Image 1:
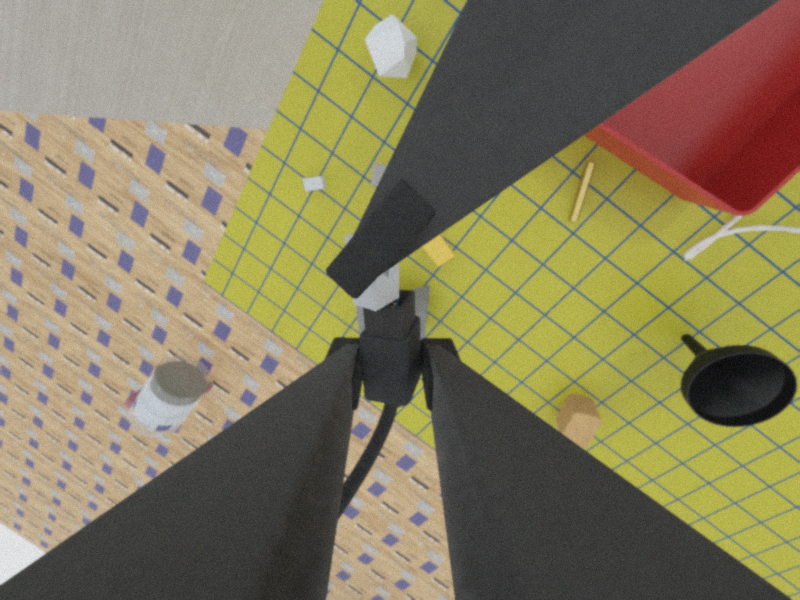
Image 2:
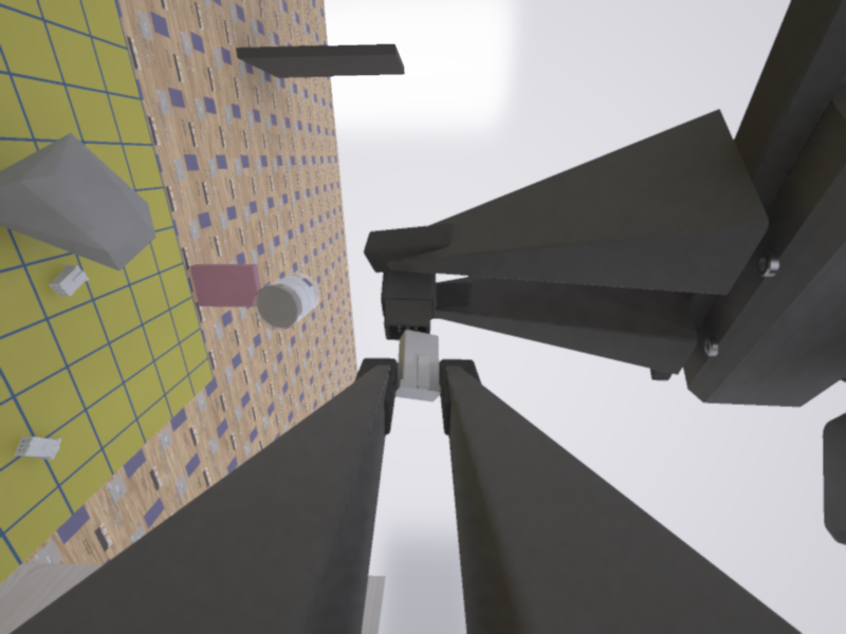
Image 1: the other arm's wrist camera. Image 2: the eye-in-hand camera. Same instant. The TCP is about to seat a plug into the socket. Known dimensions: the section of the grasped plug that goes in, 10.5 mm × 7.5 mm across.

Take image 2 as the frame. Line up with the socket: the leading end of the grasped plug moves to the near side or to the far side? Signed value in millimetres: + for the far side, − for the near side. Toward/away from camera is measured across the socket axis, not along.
-2.4
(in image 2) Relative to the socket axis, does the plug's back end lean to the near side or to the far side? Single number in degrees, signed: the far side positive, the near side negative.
-1
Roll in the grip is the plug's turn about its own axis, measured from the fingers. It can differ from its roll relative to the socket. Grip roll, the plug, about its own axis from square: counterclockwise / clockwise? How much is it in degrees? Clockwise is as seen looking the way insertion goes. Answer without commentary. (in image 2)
18° clockwise
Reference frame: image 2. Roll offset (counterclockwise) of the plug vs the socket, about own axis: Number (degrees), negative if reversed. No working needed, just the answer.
-18
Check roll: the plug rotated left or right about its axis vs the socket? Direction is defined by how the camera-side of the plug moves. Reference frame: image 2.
Right
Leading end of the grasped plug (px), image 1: (376, 301)
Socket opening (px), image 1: (390, 297)
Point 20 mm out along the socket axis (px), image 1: (387, 222)
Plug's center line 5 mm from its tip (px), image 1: (376, 283)
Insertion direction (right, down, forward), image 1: [0.02, 0.92, 0.40]
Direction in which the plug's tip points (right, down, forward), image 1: [0.01, 0.91, 0.40]
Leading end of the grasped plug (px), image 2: (418, 338)
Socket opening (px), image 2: (407, 333)
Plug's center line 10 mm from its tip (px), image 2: (418, 368)
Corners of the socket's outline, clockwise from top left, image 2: (387, 325), (426, 326), (426, 340), (389, 339)
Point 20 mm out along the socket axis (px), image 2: (404, 398)
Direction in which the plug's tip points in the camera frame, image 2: [0.02, -0.84, 0.54]
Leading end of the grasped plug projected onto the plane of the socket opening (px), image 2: (418, 337)
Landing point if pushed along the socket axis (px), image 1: (376, 302)
